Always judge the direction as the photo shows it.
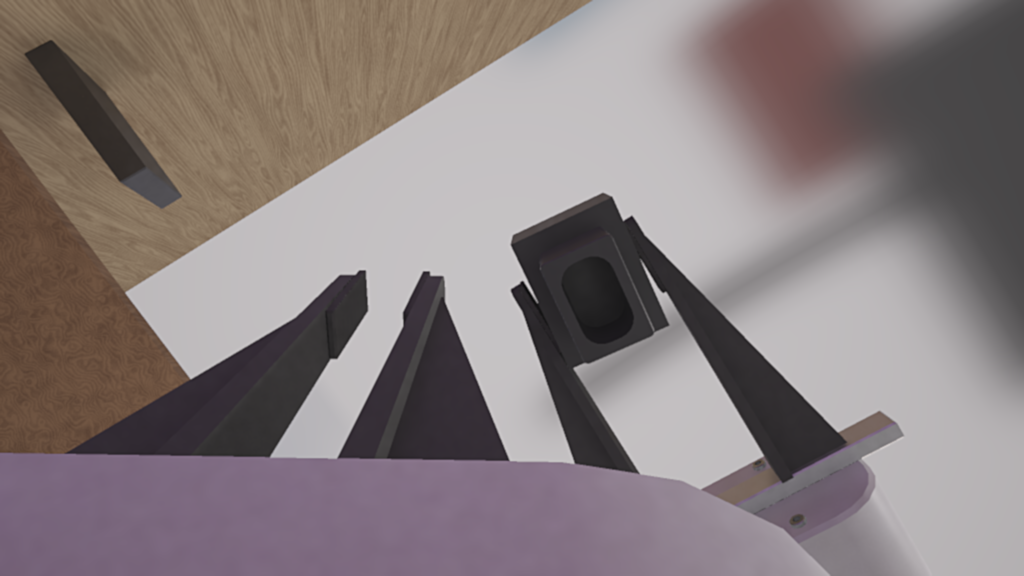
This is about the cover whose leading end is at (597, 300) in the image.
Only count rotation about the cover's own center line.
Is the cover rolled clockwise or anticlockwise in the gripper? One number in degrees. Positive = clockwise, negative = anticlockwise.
7
